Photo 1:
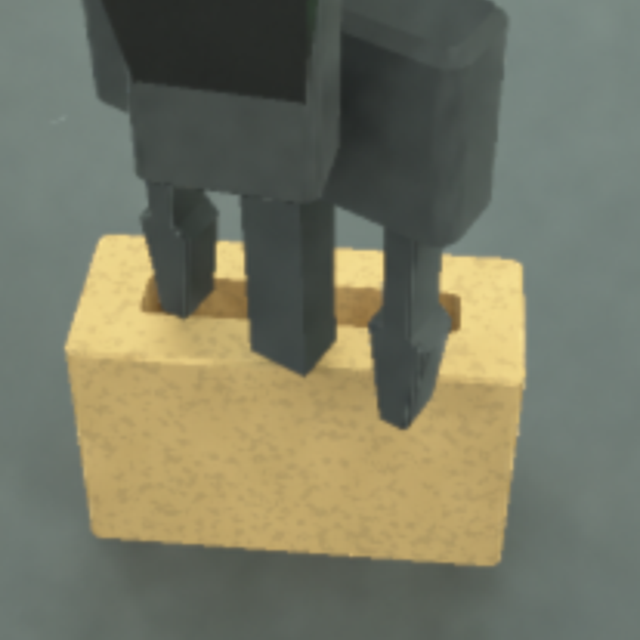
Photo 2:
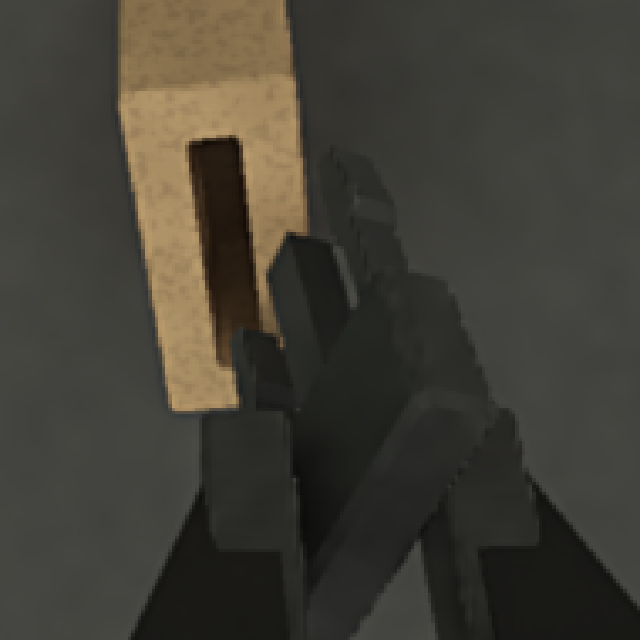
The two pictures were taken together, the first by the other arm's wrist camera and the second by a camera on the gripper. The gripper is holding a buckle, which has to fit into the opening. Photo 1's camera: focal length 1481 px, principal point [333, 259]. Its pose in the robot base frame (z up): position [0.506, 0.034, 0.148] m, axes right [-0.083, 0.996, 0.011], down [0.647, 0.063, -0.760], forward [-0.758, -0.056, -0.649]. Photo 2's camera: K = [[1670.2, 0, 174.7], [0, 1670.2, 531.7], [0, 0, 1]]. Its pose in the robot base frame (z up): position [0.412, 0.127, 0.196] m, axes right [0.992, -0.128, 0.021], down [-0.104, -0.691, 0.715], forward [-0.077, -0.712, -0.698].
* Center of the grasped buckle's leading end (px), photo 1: [293, 349]
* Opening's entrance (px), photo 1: [301, 303]
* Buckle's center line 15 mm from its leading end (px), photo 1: [289, 227]
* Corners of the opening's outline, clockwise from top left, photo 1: [149, 273], [461, 293], [460, 333], [138, 312]
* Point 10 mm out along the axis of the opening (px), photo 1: [301, 217]
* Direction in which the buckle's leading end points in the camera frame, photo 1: [0.00, 0.70, 0.72]
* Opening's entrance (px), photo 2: [228, 259]
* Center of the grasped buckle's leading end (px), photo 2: [297, 256]
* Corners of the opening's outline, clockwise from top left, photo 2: [184, 141], [240, 134], [267, 364], [217, 370]
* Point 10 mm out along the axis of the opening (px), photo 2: [232, 320]
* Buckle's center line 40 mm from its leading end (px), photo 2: [375, 535]
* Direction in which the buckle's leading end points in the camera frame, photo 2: [-0.11, -0.71, 0.70]
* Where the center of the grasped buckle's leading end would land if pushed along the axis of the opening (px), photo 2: [296, 251]
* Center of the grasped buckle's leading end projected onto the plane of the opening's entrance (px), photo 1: [293, 356]
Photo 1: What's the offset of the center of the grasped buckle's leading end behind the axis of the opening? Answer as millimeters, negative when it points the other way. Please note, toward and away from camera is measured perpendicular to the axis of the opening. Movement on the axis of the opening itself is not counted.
-7
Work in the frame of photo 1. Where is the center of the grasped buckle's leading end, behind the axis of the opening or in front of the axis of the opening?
In front
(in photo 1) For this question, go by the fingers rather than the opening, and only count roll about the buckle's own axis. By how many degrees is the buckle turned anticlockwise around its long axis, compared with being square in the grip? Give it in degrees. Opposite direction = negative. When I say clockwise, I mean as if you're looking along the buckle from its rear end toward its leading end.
-21
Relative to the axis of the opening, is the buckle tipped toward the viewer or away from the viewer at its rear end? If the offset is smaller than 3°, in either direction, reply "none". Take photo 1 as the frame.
Toward
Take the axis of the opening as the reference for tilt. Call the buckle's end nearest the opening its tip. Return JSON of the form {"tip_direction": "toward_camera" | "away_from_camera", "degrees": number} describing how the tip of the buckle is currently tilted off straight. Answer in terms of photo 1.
{"tip_direction": "away_from_camera", "degrees": 5}
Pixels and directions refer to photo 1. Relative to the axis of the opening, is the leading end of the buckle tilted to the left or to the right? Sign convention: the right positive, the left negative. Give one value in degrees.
1
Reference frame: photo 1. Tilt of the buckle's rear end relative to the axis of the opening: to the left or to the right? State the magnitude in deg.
Left, 1°
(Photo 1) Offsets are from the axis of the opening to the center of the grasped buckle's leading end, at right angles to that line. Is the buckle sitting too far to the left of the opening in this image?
Yes
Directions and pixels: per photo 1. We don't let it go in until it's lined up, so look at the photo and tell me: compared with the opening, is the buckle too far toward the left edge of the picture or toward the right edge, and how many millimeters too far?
Toward the left edge, 1 mm
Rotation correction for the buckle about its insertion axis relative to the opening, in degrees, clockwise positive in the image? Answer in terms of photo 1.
-28
